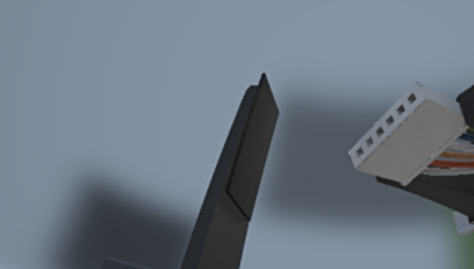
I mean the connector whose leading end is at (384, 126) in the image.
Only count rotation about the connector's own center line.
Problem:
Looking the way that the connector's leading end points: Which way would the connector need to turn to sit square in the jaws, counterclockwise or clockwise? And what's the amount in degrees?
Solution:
counterclockwise, 14.7°
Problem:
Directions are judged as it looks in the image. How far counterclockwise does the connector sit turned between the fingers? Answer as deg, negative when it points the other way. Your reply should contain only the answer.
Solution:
14.7
